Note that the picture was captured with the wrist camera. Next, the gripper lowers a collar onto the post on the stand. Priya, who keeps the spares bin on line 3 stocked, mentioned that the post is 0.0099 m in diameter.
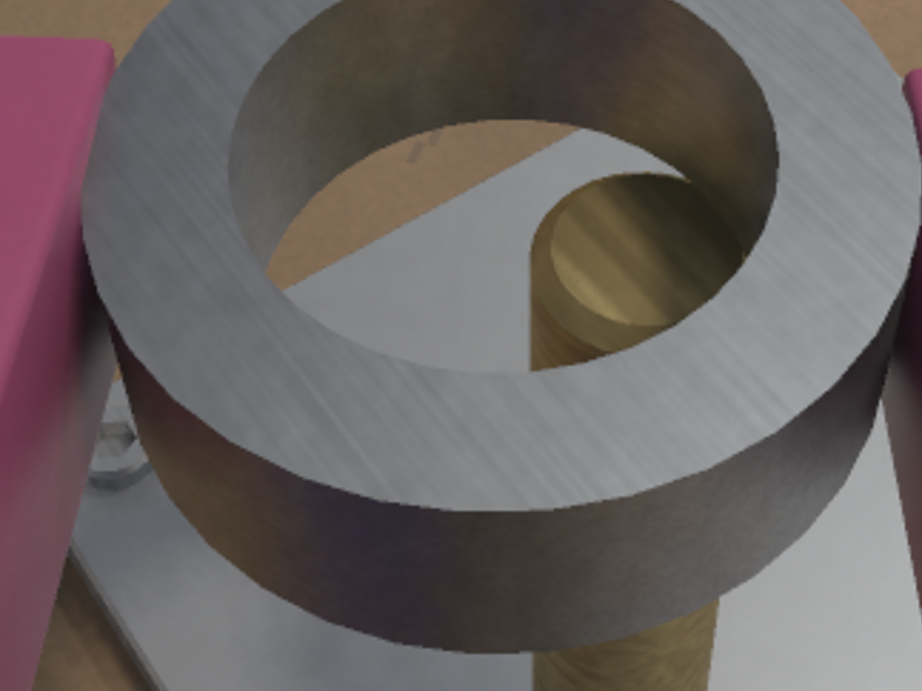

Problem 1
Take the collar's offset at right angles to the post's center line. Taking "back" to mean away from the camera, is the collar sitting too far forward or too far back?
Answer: too far forward
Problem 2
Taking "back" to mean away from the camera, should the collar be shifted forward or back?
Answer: back
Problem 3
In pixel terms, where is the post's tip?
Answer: (647, 247)
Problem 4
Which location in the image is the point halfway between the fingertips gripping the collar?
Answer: (508, 181)
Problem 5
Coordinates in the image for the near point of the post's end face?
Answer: (648, 325)
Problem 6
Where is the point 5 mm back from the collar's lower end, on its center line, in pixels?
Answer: (506, 224)
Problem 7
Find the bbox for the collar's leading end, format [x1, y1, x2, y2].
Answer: [125, 36, 885, 657]
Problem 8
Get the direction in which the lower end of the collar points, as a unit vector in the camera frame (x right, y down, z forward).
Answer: [-0.02, 0.70, 0.72]
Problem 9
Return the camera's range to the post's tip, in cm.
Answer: 8.0 cm
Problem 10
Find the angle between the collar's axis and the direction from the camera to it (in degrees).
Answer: 37
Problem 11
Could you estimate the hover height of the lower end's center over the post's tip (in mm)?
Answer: 1.2
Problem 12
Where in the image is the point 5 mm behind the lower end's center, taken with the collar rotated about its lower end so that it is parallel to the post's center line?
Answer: (507, 224)
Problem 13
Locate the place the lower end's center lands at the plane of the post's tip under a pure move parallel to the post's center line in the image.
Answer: (509, 322)
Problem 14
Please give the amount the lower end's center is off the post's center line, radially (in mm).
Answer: 6.9
